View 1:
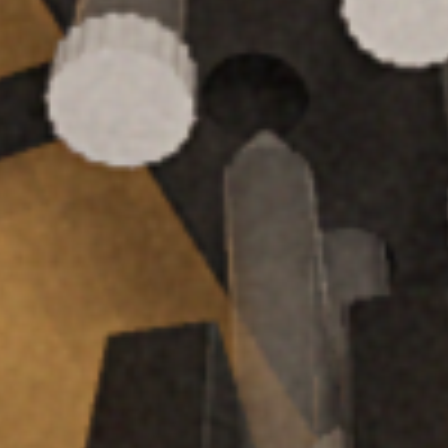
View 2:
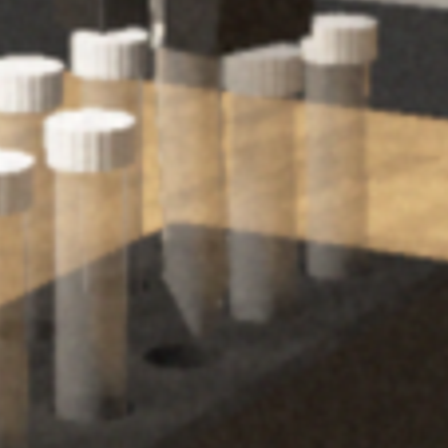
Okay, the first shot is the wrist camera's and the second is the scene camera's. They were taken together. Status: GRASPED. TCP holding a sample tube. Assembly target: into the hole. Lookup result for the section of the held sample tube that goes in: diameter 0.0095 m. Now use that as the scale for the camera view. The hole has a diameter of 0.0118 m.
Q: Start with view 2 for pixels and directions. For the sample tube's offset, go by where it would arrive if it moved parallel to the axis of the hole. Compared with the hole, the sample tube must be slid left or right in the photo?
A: Left

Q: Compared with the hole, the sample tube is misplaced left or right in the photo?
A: Right

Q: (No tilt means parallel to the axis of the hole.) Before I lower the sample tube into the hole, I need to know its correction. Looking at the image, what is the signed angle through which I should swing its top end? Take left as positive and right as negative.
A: -3°

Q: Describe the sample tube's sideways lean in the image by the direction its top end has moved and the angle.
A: Left, 3°

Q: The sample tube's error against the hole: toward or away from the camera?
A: Away

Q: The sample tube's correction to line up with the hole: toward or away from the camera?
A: Toward
